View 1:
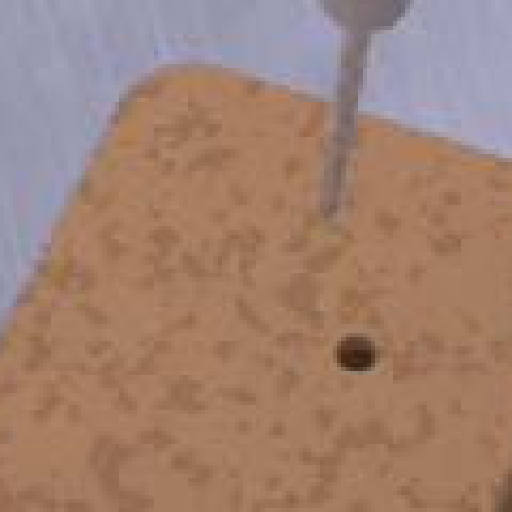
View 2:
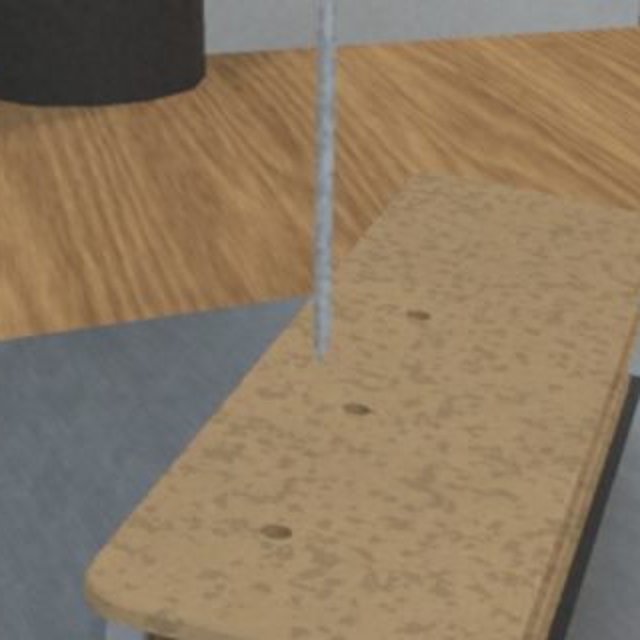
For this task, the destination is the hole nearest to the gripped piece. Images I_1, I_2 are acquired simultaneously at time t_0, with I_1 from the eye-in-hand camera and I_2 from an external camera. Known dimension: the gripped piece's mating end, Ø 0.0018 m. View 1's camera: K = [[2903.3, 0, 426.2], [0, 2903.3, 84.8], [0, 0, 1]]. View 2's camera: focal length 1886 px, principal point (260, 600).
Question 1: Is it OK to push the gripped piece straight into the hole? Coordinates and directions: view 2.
No. Swing the gripped piece's rear end 6.9° right and 8.5° closer to the camera, pivoting on its tip. Move the gripped piece 2.2 mm left and 0.7 mm farther from the camera. Then push it straight in.
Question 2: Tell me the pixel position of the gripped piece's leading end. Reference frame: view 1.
(324, 218)
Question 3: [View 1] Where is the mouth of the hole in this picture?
(356, 353)
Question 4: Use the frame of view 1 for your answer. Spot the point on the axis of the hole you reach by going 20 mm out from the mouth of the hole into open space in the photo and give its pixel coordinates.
(351, 230)
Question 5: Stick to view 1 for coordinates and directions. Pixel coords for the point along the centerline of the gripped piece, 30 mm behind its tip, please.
(352, 58)
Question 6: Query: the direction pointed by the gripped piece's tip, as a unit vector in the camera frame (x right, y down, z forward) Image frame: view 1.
[-0.10, 0.40, 0.91]
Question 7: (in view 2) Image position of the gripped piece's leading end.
(320, 364)
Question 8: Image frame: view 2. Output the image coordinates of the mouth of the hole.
(276, 531)
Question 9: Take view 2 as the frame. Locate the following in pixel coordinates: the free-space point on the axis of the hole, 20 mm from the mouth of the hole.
(299, 359)
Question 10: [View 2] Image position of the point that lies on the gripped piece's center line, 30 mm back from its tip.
(326, 60)
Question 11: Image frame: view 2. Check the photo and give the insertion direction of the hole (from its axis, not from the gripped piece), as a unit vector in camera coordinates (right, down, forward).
[-0.12, 0.86, 0.49]
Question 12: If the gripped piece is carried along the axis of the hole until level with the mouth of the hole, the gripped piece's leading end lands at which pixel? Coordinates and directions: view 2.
(296, 537)
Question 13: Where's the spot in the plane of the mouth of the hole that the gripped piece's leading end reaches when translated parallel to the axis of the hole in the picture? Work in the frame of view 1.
(331, 342)
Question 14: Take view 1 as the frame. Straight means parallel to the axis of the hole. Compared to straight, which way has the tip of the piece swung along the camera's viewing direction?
Away from the camera
